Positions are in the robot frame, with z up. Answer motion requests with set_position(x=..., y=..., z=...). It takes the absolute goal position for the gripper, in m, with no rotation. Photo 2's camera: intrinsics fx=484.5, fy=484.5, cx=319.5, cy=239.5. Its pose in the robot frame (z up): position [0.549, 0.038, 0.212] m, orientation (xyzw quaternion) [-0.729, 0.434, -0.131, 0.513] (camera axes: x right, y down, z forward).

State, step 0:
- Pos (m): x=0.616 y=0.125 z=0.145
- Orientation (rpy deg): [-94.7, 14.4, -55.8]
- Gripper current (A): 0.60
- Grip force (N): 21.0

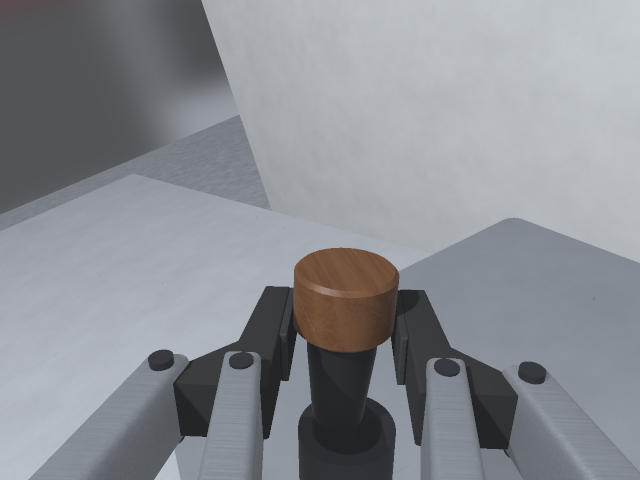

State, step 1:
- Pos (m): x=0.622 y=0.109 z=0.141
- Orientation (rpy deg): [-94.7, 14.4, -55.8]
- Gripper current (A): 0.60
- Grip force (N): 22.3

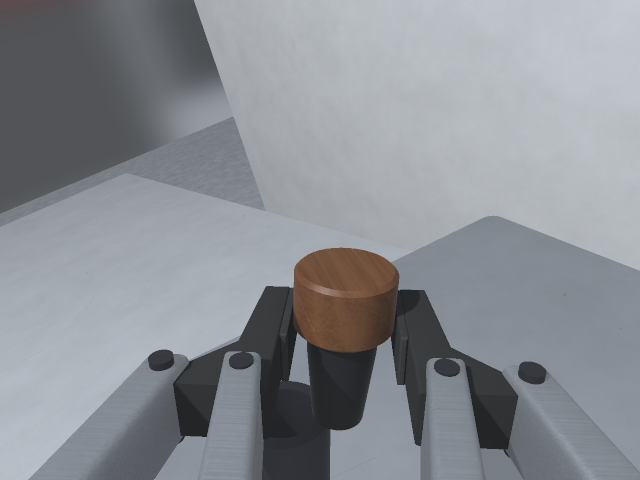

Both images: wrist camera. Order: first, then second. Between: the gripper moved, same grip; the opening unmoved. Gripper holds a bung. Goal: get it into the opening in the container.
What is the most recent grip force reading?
22.3 N
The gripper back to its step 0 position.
set_position(x=0.616, y=0.125, z=0.145)
